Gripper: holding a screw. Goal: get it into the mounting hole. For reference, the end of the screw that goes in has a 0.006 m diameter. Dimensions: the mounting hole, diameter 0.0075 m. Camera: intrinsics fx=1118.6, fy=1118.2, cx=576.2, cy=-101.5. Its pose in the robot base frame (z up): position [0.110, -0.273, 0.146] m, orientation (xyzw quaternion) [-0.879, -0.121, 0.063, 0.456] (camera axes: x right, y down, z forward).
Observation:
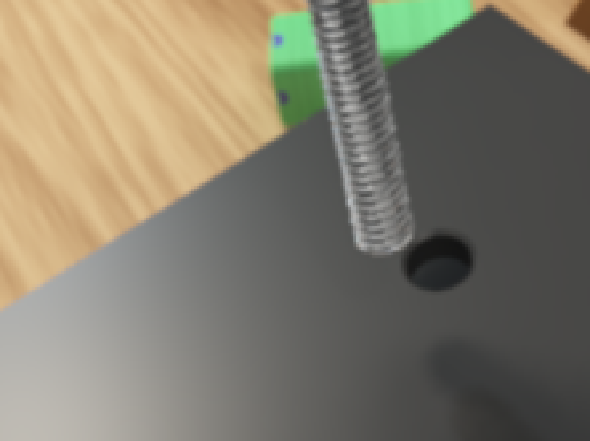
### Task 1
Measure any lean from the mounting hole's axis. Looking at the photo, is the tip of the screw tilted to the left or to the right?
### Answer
To the right.

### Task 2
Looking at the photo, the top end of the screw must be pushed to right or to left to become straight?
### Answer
right

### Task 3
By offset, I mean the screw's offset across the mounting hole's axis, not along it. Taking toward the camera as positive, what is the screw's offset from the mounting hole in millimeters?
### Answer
5.7 mm

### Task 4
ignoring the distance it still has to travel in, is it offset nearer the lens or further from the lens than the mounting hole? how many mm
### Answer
nearer the lens, 5.7 mm

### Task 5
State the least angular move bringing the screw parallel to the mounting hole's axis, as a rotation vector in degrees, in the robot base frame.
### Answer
[11, 9, 0]

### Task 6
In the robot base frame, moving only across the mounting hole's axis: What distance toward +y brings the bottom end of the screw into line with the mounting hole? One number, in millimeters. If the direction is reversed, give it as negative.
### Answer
7.5

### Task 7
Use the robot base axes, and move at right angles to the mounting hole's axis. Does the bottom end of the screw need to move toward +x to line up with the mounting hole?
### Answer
yes

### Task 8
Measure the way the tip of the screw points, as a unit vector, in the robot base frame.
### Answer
[0.16, -0.19, -0.97]

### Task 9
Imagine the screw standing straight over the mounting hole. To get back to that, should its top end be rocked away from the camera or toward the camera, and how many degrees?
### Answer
Toward the camera, 14 degrees.

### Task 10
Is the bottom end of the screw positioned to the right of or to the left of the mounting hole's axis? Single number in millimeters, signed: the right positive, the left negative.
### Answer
-5.3

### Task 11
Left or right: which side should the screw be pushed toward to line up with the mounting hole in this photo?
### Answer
right

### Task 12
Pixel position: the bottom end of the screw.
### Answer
(385,237)

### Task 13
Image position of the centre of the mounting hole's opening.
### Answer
(439,259)

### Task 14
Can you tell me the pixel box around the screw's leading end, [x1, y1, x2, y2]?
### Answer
[357, 219, 414, 256]

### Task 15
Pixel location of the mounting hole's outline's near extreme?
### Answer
(443,287)

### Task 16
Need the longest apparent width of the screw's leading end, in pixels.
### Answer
58

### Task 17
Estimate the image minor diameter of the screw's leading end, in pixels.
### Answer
35

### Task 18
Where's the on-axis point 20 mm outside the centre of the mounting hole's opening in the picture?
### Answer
(425,136)

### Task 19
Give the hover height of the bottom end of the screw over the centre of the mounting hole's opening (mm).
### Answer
12.5

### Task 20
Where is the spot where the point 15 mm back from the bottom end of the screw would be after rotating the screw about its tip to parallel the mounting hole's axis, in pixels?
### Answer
(370,135)

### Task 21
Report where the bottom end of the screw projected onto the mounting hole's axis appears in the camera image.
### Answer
(430,185)

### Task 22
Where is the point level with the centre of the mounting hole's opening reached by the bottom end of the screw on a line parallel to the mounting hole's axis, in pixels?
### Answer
(397,311)
